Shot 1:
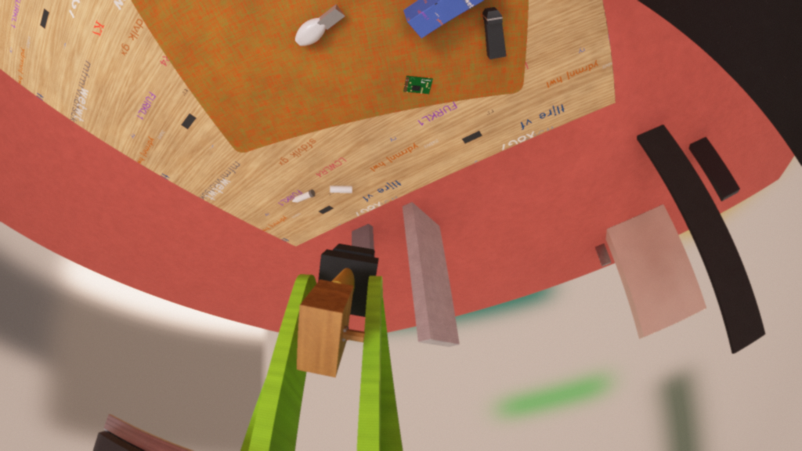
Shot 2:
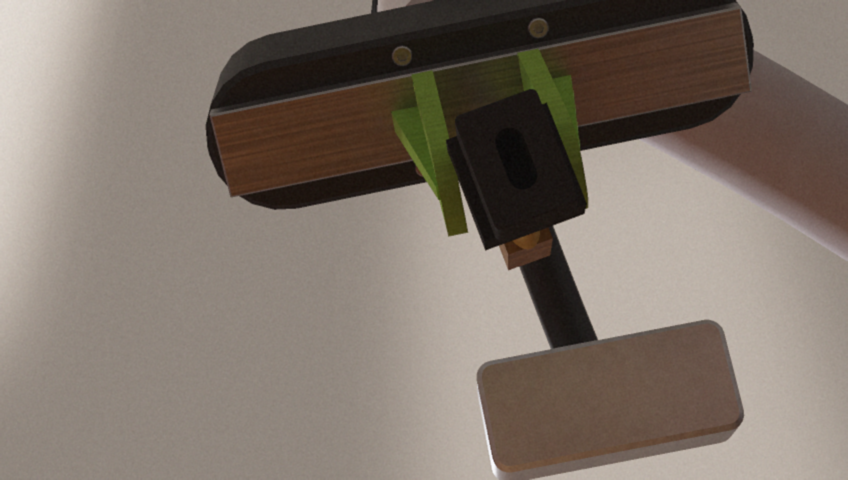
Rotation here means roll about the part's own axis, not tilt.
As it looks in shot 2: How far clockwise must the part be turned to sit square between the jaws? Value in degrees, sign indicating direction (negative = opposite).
+9.0
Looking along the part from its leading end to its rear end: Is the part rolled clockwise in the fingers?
no
